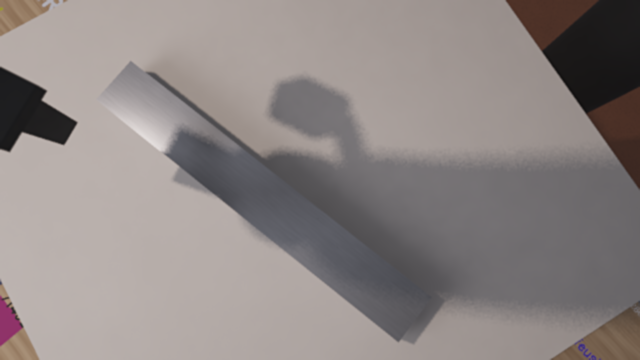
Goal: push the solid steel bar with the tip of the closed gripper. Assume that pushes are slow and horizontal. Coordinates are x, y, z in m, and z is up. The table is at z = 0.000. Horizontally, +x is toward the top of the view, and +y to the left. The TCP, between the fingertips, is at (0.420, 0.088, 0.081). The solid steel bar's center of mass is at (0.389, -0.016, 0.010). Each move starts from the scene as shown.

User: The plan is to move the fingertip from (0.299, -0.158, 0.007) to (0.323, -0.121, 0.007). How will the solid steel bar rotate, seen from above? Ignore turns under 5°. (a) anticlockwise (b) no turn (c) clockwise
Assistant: b

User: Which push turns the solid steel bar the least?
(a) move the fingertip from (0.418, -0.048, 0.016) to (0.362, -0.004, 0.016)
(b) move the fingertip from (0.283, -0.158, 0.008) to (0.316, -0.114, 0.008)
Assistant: (b)

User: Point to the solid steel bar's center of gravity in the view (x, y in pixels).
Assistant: (260, 196)

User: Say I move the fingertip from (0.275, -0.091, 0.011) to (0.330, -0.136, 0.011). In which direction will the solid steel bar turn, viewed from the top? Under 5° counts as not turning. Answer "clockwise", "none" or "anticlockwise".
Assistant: anticlockwise

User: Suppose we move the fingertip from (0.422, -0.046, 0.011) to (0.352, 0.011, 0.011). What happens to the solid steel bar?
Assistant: It slides, and turns clockwise by about 25° (seen from above).

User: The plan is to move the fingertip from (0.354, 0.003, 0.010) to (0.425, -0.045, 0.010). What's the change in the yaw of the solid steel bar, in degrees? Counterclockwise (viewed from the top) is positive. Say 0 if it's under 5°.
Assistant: 27
